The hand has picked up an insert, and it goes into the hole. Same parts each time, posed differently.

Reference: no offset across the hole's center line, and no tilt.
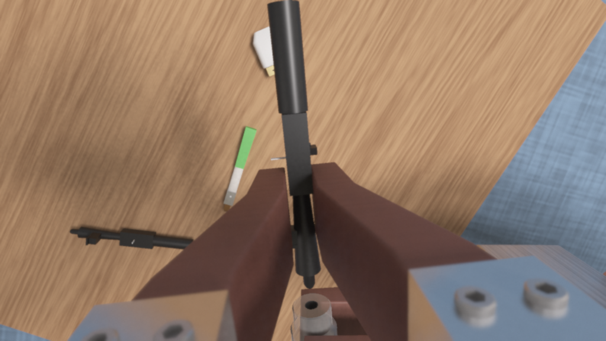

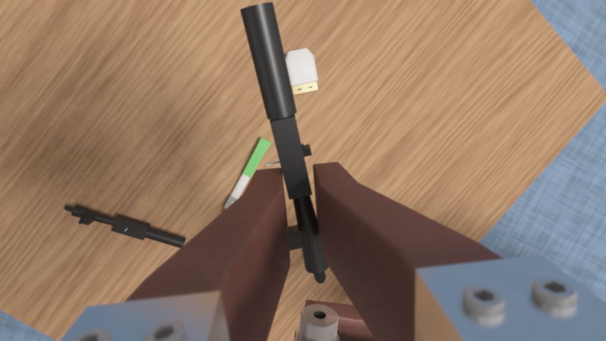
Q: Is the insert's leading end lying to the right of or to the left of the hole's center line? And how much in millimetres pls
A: left, 1.1 mm
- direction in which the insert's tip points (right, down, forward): [0.21, 0.91, 0.36]

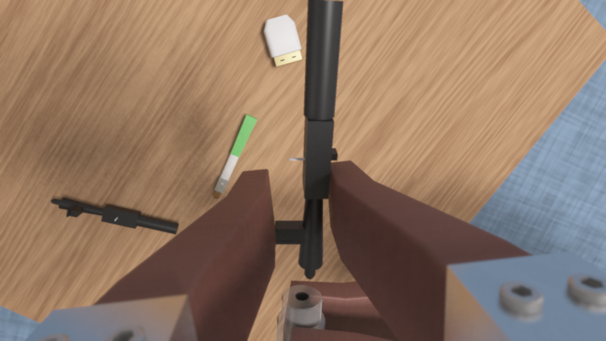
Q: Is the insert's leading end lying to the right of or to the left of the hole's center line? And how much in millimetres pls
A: right, 2.4 mm
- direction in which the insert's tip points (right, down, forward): [-0.04, 0.89, 0.45]

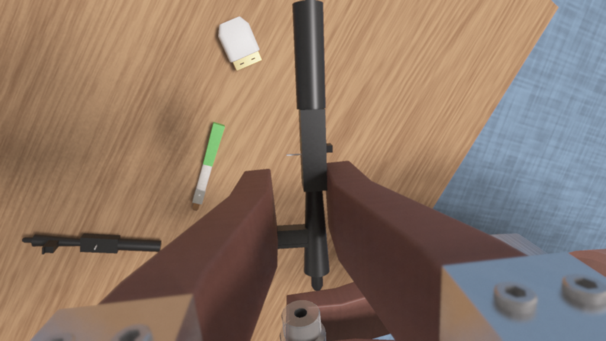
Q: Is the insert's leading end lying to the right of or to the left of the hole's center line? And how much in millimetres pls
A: right, 6.5 mm
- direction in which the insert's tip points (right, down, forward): [0.04, 0.97, 0.22]

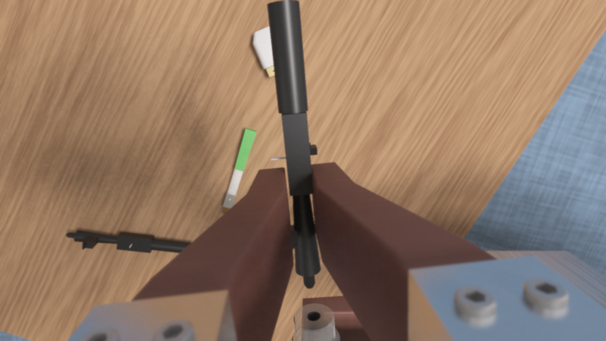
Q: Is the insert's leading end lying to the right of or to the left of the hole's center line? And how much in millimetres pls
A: left, 0.4 mm
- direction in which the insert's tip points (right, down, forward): [0.09, 0.95, 0.29]

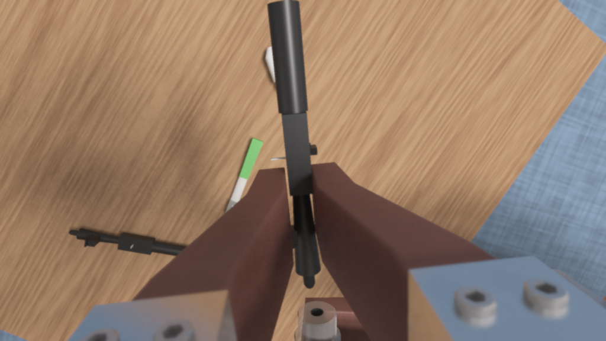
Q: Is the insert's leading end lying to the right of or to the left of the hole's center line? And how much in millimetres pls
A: left, 2.3 mm
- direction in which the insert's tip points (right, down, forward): [0.09, 0.95, 0.29]

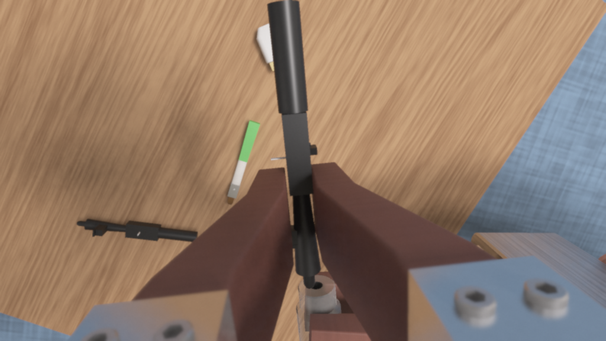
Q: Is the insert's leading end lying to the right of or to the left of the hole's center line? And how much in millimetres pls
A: left, 2.4 mm
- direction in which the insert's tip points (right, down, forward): [0.09, 0.95, 0.29]

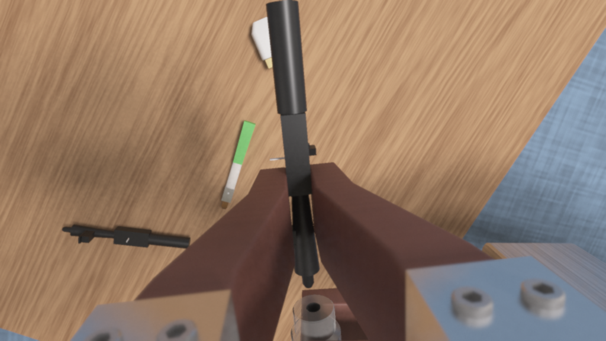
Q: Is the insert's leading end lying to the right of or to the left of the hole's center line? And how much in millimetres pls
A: left, 0.9 mm
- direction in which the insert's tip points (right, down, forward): [0.08, 0.95, 0.30]
